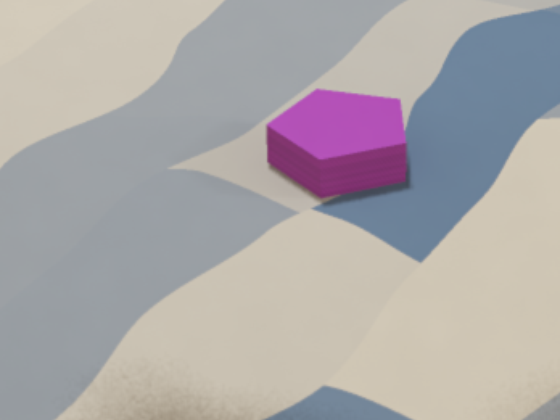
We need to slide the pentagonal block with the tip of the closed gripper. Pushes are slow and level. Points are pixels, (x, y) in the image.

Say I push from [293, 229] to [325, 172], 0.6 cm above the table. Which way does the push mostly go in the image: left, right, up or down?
up

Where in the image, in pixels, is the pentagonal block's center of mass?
[342, 141]

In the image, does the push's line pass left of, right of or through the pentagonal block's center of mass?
Through it

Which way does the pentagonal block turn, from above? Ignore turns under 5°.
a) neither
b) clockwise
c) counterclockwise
a
